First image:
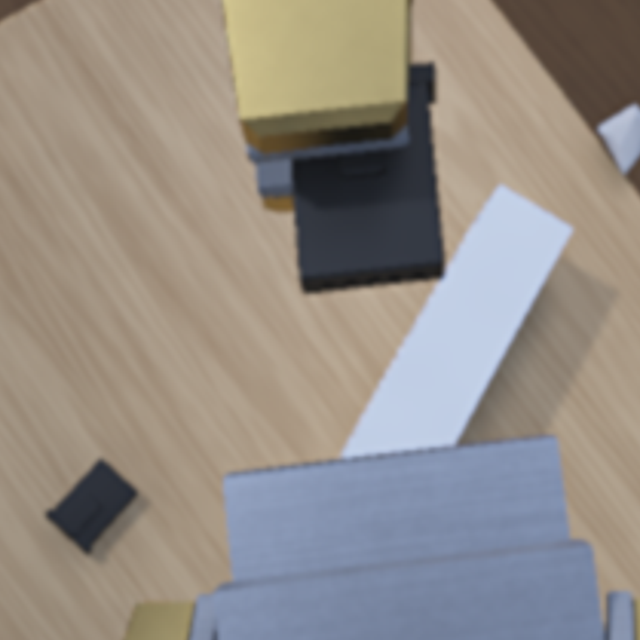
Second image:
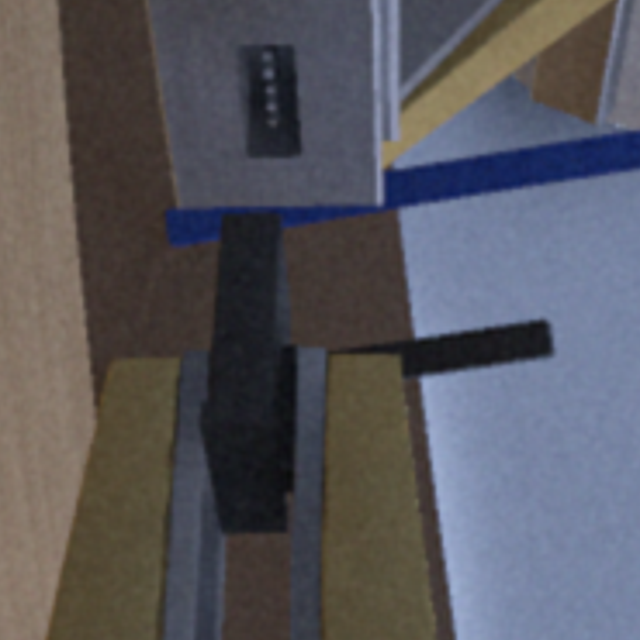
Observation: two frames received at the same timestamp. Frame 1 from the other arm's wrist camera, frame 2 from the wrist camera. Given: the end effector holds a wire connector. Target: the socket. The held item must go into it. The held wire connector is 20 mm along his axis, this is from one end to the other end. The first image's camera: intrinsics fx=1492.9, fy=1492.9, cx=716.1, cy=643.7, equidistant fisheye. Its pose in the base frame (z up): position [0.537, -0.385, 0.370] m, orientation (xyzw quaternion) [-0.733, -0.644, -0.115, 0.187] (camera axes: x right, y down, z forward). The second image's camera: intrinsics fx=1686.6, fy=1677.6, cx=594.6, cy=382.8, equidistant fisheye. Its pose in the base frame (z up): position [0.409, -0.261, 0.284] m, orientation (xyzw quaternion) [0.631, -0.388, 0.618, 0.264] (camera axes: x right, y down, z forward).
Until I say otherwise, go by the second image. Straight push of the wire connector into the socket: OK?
Yes. It's lined up and straight, so slide it straight in.
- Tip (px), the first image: x=373, y=280
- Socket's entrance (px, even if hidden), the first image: x=392, y=474
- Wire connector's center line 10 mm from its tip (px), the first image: x=364, y=177
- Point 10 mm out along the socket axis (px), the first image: x=381, y=363
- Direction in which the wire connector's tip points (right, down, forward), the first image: [0.14, 0.99, -0.06]
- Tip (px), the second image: x=257, y=265
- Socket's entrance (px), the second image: x=269, y=103
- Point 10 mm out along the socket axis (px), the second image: x=262, y=190
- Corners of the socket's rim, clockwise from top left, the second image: x=233, y=45, x=294, y=43, x=302, y=157, x=245, y=158
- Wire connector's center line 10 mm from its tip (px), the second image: x=251, y=369
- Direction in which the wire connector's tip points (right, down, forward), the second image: [-0.07, -0.81, 0.58]
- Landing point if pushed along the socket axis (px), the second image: x=269, y=103
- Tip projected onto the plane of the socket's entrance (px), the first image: x=392, y=474
